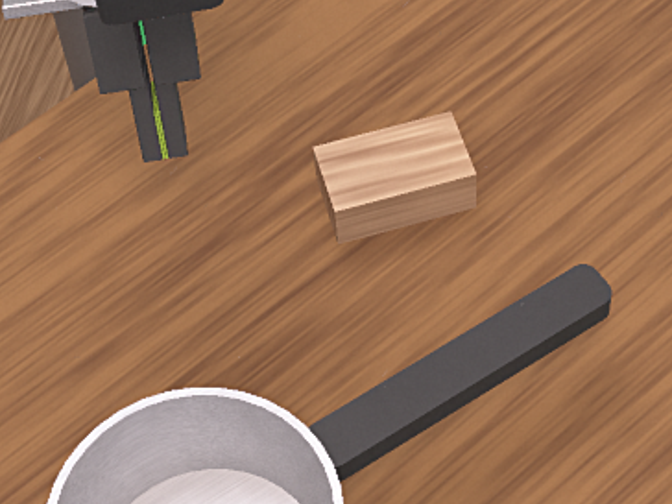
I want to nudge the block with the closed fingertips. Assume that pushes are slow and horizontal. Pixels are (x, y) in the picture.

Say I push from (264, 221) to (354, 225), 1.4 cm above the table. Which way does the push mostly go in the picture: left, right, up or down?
right

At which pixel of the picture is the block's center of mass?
(395, 177)

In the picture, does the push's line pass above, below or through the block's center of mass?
Below it

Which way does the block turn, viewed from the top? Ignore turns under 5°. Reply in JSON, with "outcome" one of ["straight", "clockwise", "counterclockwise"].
{"outcome": "counterclockwise"}
